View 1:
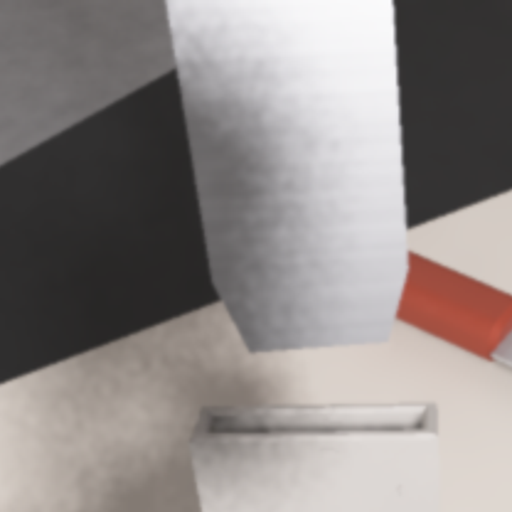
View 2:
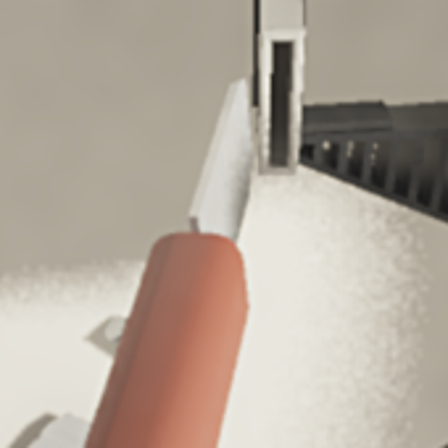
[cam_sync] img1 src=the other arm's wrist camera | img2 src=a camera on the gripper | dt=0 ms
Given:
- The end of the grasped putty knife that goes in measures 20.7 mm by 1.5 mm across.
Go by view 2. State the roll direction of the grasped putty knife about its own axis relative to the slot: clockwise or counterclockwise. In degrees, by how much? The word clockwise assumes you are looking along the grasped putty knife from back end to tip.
Counterclockwise, 6°
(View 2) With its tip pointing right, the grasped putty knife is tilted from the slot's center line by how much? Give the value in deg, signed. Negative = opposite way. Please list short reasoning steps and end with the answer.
Tip at (247, 120)
50 mm back along its center line: (200, 282)
If it were straight, that would be at (243, 275)
The difference has a component of 43.2 px left
At about 6.53 px/mm, that's 43.2 / 6.53 = 6.6 mm
Its back end leans asin(6.6 / 50) = 8° that way, so its tip points right
Answer: 8
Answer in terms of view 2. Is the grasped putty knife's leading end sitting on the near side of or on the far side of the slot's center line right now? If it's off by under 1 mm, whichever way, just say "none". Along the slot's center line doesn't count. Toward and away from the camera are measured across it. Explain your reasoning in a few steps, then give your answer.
View 2: tip at (247, 120), slot at (279, 107)
View 1: tip at (319, 346), slot at (316, 419)
Let g be the gap along the axis, d the offset away from view 2's camera, and s the offset to the right in view 2
s ≈ -6.0 mm
In view 2 it looks 1.8 mm out along the axis: 0.42 g + 0.91 d + 0.03 s = 1.8
In view 1 it looks 7.9 mm out along the axis: 0.87 g + 0.06 d - 0.49 s = 7.9
Solving: g = 5.7 mm, d = -0.5 mm
Answer: none
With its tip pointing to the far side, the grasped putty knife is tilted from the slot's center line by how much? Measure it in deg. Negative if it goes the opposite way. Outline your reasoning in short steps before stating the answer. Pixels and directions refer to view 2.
Tip at (247, 120)
50 mm back along its center line: (200, 282)
If it were straight, that would be at (243, 275)
The difference has a component of 8.2 px to the far side
At about 5.74 px/mm, that's 8.2 / 5.74 = 1.4 mm
Its back end leans asin(1.4 / 50) = 2° that way, so its tip points to the near side
Answer: -2
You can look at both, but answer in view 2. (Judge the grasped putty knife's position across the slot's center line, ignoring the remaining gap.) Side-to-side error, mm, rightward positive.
-6.0 mm
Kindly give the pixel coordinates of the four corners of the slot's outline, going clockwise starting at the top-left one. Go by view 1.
(212, 412), (422, 408), (422, 427), (206, 431)
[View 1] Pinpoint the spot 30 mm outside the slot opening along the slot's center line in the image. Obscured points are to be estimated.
(286, 130)
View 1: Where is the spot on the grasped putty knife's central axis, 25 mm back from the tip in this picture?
(291, 97)
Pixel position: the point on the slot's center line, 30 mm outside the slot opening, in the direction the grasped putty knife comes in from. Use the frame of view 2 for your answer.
(281, 191)
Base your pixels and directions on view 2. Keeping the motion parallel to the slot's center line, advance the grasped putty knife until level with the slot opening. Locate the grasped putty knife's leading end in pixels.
(247, 105)
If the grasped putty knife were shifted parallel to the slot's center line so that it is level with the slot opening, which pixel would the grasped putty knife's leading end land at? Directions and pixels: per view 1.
(323, 392)
